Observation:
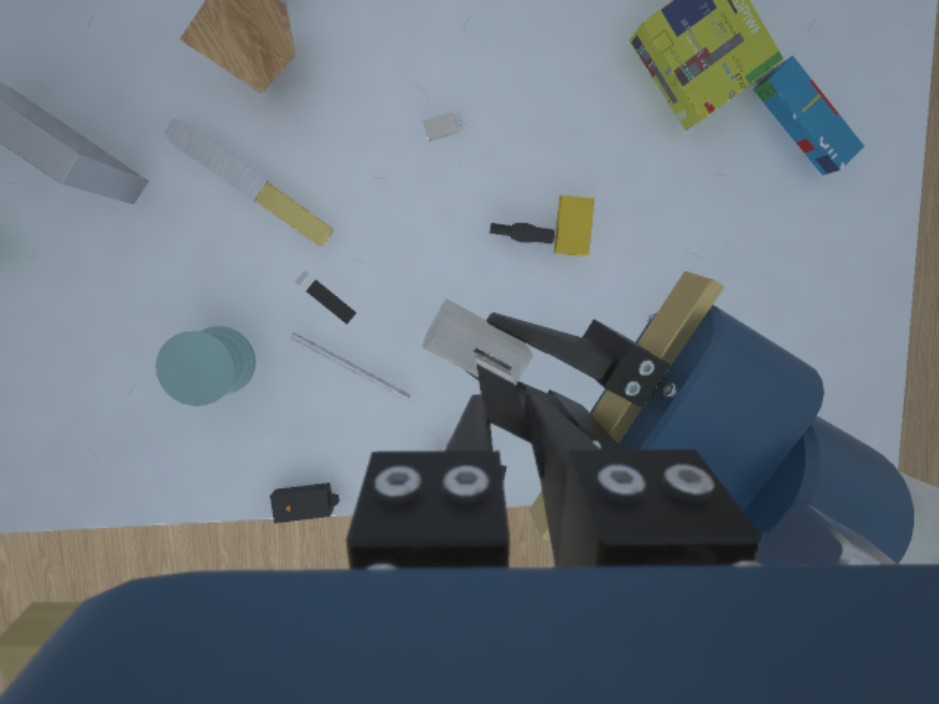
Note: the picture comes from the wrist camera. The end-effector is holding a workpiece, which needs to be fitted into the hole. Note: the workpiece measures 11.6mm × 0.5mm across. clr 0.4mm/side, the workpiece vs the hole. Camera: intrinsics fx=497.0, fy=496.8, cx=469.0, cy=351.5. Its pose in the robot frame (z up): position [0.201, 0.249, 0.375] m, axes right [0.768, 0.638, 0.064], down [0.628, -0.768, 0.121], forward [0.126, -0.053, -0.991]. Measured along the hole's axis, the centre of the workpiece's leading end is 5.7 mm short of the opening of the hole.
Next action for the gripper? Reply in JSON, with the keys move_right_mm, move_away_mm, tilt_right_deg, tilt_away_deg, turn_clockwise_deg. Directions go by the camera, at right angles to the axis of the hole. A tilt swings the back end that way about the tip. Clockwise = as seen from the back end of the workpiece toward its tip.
{"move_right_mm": 0.3, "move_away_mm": 0.2, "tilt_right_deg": 0, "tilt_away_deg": 0, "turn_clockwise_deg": 0}
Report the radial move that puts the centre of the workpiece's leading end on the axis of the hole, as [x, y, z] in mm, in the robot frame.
[0.3, 0.1, 0.0]
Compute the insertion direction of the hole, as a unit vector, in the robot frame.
[-0.04, 0.13, -0.99]
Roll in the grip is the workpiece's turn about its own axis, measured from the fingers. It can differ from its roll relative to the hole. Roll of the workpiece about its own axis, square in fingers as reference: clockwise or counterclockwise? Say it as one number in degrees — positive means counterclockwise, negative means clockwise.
-29
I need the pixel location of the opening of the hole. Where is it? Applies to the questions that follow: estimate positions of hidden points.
x=492, y=359
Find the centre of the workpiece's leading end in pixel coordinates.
x=493, y=364
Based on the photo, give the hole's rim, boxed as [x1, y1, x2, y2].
[473, 347, 512, 371]
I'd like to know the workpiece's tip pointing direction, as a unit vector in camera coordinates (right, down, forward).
[-0.02, -0.25, 0.97]
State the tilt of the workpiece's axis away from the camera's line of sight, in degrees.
16°
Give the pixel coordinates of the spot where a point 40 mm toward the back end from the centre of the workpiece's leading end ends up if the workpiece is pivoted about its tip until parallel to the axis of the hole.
x=504, y=415
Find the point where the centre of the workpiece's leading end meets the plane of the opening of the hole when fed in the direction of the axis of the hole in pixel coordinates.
x=491, y=359
